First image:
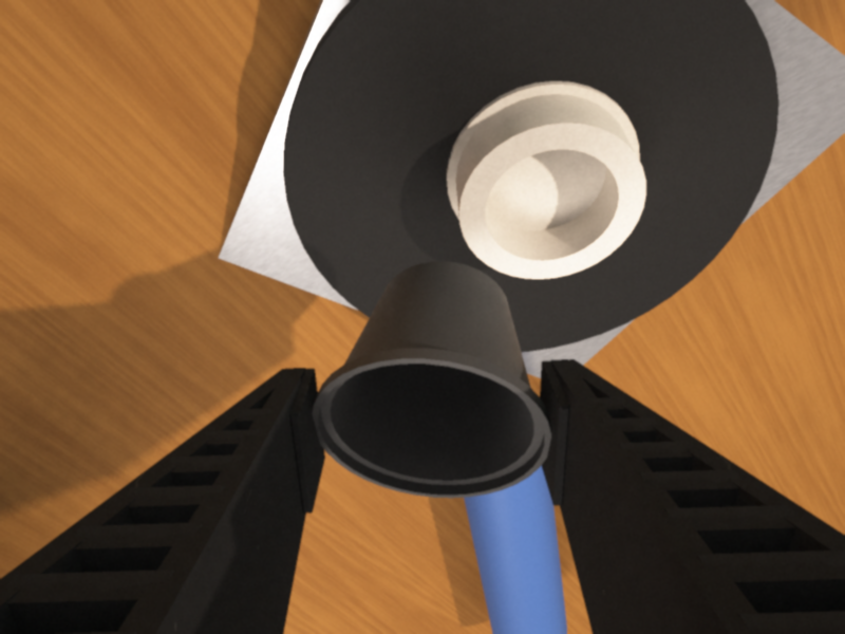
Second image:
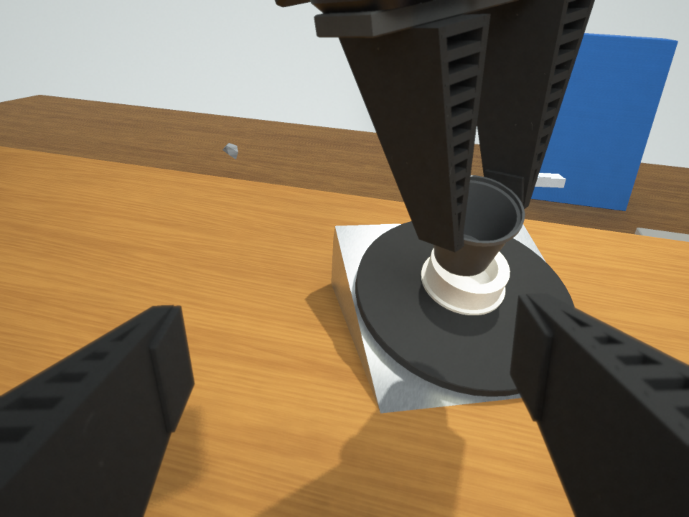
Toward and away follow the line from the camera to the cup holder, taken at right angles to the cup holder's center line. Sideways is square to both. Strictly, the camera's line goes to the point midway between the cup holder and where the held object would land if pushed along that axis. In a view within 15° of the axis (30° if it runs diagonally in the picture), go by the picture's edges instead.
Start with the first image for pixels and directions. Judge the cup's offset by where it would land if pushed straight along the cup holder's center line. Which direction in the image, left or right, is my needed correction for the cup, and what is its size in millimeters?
Right, 24 mm
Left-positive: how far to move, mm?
-24 mm
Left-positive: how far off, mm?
24 mm
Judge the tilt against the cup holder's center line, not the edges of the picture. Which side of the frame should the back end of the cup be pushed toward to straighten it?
Right
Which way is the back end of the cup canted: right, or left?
It's canted left.
